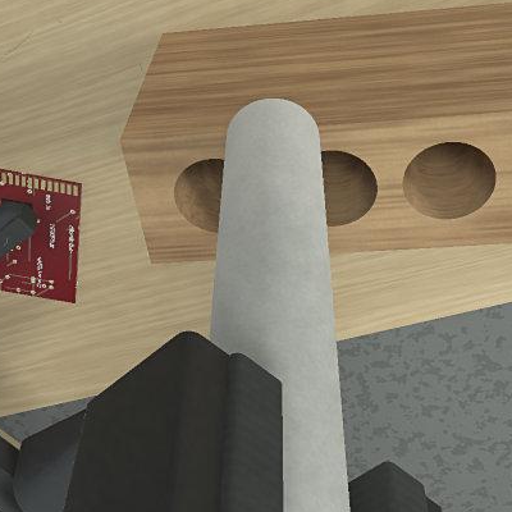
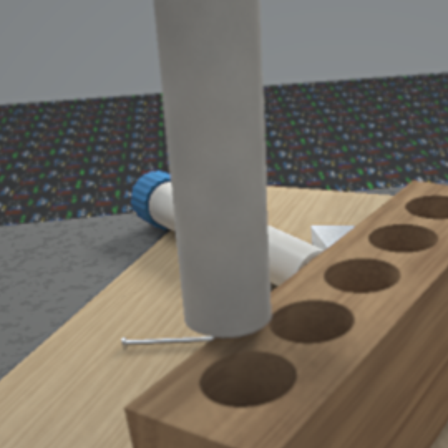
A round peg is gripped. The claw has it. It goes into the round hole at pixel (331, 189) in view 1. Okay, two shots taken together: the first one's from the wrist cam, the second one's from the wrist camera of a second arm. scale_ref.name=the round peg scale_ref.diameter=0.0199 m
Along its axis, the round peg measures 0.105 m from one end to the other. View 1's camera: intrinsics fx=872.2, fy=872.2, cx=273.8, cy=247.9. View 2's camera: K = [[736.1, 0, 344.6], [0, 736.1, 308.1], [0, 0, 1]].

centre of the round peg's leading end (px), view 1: (272, 140)
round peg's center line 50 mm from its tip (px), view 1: (272, 291)
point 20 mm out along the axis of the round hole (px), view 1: (331, 242)
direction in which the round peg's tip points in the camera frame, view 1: [0.00, -0.61, 0.79]
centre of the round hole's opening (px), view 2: (311, 320)
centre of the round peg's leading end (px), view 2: (228, 316)
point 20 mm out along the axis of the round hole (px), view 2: (307, 243)
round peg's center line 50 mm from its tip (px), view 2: (213, 94)
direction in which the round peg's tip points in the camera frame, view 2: [-0.01, 0.89, 0.45]
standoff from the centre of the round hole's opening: 3.2 mm
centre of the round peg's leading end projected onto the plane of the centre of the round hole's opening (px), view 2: (229, 327)
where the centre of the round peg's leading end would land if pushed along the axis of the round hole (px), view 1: (273, 132)
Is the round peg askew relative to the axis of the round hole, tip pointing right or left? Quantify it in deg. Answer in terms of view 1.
left, 4°
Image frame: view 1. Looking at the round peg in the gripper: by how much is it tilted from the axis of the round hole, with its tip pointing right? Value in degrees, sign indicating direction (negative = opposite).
-4
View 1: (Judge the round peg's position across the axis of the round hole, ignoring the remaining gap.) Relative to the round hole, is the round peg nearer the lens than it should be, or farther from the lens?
Nearer
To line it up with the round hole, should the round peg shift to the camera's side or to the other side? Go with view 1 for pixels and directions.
the other side
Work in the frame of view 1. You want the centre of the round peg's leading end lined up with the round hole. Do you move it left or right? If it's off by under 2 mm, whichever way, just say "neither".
right
